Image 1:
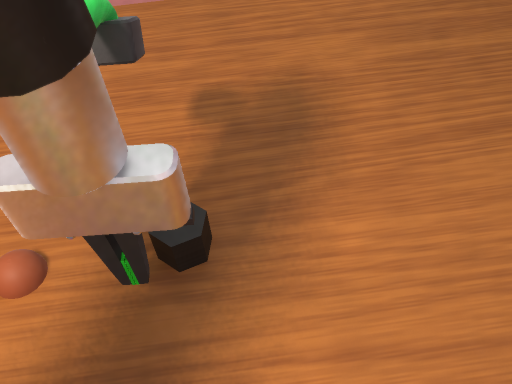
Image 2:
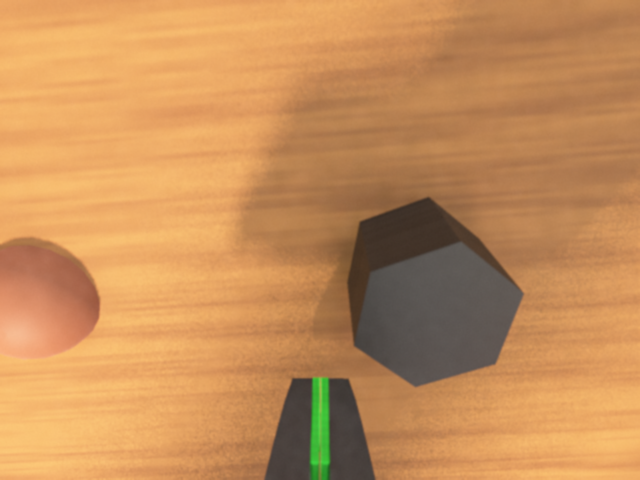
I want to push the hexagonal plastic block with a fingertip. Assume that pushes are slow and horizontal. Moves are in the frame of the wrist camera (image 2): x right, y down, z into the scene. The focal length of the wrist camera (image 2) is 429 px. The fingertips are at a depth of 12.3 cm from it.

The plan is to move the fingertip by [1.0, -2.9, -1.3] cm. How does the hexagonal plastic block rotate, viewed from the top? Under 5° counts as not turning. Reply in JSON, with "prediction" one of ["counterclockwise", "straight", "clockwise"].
{"prediction": "clockwise"}

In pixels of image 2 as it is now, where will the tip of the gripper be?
[357, 291]

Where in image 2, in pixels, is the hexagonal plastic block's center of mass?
[422, 287]

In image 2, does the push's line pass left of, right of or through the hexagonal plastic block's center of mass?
Left of it

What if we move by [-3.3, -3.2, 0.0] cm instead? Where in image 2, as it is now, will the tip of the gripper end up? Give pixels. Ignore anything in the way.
[206, 275]

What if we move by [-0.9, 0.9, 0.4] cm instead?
[291, 410]
